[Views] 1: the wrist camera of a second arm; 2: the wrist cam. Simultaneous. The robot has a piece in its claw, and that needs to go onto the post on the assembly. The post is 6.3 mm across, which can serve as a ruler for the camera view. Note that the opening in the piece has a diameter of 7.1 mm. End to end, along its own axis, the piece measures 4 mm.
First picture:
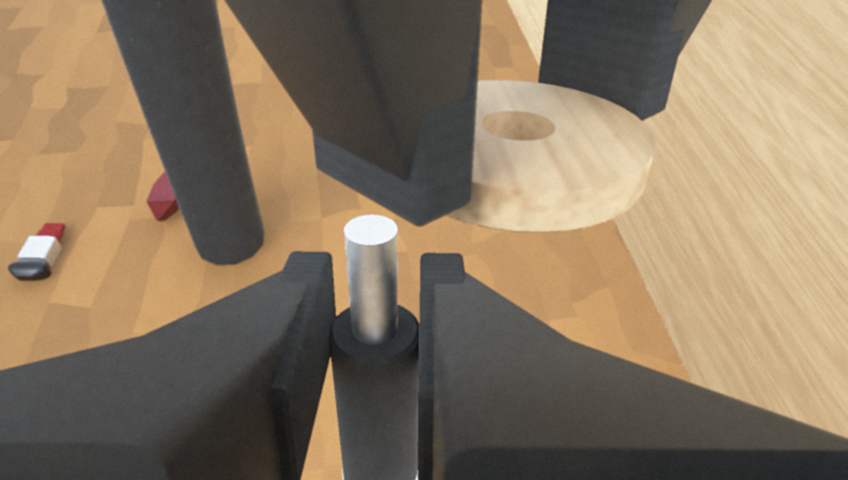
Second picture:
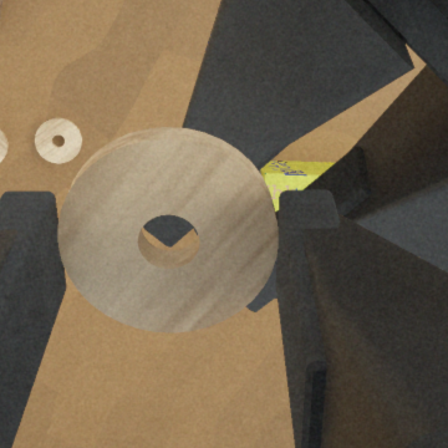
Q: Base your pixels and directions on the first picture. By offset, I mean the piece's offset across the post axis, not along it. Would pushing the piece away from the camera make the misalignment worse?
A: No
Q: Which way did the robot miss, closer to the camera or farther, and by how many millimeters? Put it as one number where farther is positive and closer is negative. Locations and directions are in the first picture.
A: -4.6 mm
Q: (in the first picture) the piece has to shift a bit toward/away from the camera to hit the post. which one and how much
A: away, 4.6 mm
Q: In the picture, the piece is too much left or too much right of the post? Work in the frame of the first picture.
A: Too much right
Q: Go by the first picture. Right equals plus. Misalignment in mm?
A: 15.4 mm
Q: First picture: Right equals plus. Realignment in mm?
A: -15.4 mm
